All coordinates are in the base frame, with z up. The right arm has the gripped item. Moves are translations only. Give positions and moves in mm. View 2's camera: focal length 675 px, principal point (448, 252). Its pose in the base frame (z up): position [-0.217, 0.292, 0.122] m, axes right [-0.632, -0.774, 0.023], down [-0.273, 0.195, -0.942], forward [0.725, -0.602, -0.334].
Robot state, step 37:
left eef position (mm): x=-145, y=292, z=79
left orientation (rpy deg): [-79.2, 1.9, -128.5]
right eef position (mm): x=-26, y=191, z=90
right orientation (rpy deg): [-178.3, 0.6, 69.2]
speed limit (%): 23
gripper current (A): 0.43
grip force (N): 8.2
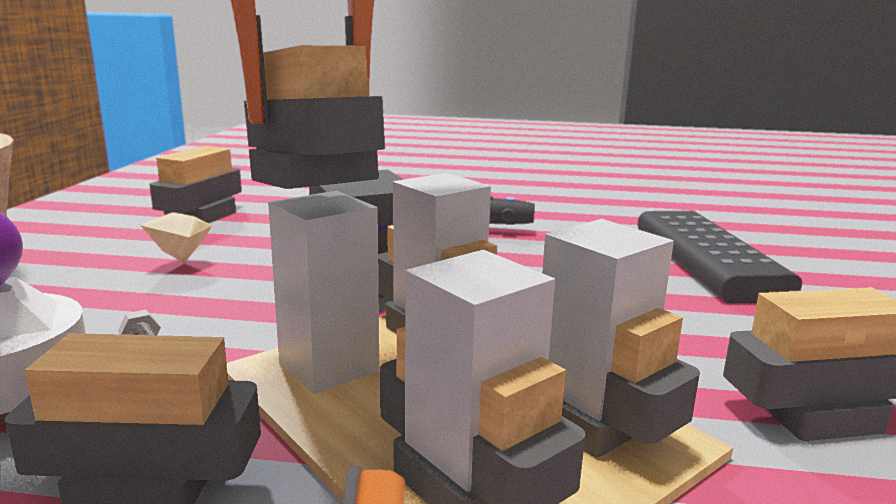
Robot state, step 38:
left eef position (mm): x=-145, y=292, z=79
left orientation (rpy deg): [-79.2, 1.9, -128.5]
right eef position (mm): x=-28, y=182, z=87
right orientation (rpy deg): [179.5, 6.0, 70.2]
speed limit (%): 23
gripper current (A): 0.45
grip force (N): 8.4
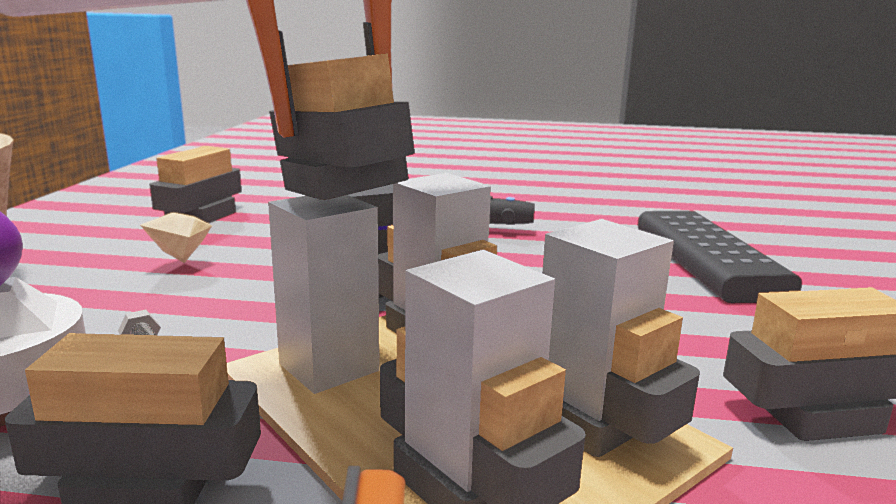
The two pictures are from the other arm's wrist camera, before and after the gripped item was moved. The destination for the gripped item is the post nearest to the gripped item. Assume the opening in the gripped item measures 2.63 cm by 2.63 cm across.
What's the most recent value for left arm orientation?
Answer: [-79.2, 1.9, -128.5]
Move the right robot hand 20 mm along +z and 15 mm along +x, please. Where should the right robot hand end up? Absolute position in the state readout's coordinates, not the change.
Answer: x=-13, y=182, z=107
